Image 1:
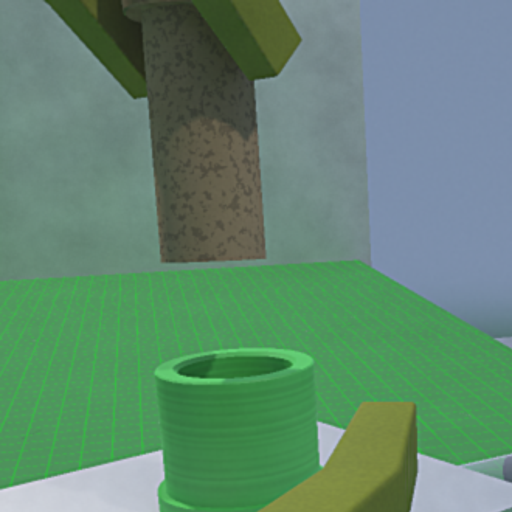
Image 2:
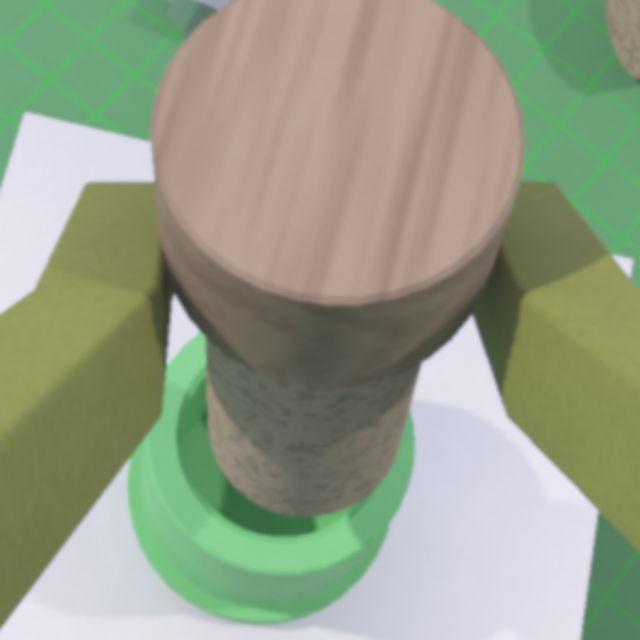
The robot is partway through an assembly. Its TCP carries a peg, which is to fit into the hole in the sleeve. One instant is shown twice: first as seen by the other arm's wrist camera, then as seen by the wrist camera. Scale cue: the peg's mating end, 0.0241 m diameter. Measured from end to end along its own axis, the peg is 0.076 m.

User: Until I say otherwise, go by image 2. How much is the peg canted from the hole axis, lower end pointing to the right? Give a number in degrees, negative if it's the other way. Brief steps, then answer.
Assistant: Lower end at (305, 421)
50 mm back along its center line: (323, 257)
If it were straight, that would be at (363, 295)
The difference has a component of 38.7 px to the left
At about 10.13 px/mm, that's 38.7 / 10.13 = 3.8 mm
Its top leans asin(3.8 / 50) = 4° that way, so its lower end points to the right
So: 4

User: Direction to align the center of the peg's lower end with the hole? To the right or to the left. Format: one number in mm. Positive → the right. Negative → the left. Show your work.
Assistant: Lower end at (305, 421), hole at (281, 436)
Gap along the axis ≈ 26.0 mm
Pushed straight in, it lands at (283, 467)
Its miss has a component of 1.9 px to the right
Scale that way ≈ 7.13 px/mm
Offset = 1.9 / 7.13 = 0.3 mm
So: -0.3

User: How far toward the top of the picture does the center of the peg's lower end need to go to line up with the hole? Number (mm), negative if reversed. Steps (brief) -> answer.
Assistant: Lower end at (305, 421), hole at (281, 436)
Gap along the axis ≈ 26.0 mm
Pushed straight in, it lands at (283, 467)
Its miss has a component of 31.6 px toward the bottom of the picture
Scale that way ≈ 7.11 px/mm
Offset = 31.6 / 7.11 = 4.4 mm
So: 4.4
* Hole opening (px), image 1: (235, 364)
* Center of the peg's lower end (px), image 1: (214, 260)
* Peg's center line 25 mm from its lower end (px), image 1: (206, 153)
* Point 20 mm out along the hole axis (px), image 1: (229, 283)
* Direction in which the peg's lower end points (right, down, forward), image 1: [0.04, 0.99, 0.13]
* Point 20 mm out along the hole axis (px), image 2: (297, 399)
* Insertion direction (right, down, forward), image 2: [-0.08, 0.40, 0.91]
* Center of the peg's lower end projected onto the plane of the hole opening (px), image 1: (222, 368)

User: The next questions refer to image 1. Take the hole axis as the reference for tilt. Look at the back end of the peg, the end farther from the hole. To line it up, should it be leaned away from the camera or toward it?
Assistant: Toward it

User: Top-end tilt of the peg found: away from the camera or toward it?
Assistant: The top end is tilted 6° away from the camera.

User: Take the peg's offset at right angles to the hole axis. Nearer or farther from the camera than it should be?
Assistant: nearer

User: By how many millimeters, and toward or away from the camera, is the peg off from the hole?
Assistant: 3.2 mm toward the camera.
